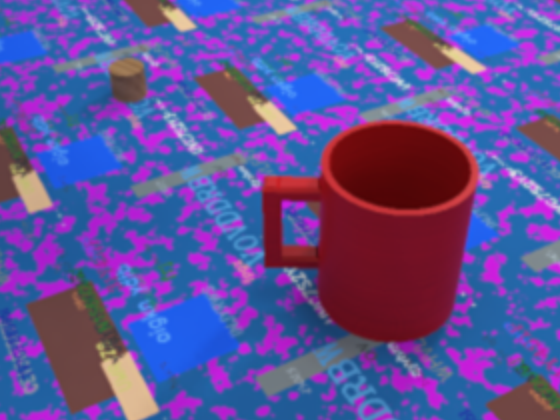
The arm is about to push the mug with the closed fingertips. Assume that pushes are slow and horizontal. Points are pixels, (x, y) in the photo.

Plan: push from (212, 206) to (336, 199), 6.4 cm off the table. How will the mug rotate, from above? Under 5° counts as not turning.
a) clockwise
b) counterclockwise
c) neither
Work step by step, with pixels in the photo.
In the photo, it goes mostly right.
The center of mass is at (379, 239). Projected to the push's height, it's at (383, 197).
The push's line passes through the center of mass.
Pushing right, through the center of mass, slides it with almost no turn.
Answer: c
